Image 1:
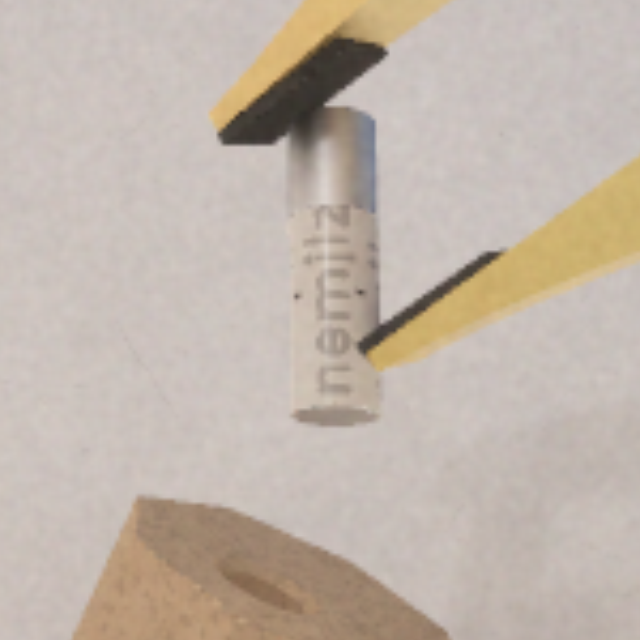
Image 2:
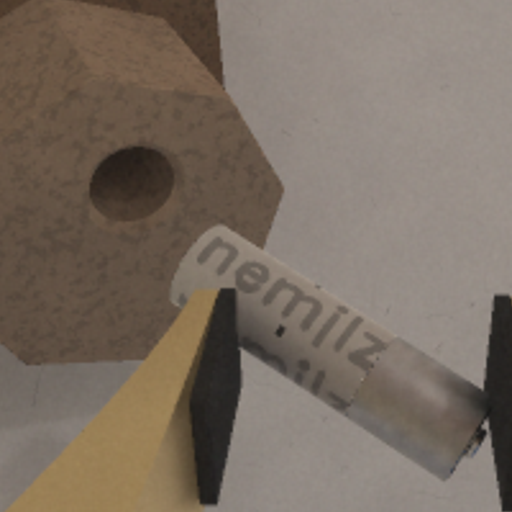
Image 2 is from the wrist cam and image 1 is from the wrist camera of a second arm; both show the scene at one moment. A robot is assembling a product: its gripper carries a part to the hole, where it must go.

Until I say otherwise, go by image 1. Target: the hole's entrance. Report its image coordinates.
[266, 585]

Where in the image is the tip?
[336, 417]

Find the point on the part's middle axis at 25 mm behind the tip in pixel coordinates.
[334, 265]

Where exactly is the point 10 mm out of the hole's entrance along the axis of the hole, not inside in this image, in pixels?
[292, 531]

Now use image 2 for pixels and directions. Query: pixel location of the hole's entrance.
[135, 189]

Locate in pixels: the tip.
[197, 263]

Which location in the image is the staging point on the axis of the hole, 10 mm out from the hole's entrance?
[153, 219]

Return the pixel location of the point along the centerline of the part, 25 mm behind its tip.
[330, 349]

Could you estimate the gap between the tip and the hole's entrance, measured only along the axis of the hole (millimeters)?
30.9

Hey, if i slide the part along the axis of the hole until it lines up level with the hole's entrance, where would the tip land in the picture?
[135, 164]

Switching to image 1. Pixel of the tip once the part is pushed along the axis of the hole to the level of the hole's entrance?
[252, 587]

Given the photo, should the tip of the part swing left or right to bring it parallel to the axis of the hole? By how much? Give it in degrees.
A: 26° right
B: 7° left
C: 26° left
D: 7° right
C

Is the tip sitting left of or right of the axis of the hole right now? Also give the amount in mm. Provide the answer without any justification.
1.8 mm left

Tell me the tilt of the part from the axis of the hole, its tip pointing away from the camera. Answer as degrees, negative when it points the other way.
-24

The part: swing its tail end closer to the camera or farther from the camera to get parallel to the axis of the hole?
Closer

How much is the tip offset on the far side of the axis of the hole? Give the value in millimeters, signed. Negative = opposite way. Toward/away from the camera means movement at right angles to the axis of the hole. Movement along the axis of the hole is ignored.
-5.0

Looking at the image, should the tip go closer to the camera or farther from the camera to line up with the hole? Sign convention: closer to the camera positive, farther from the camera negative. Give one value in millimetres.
-5.0
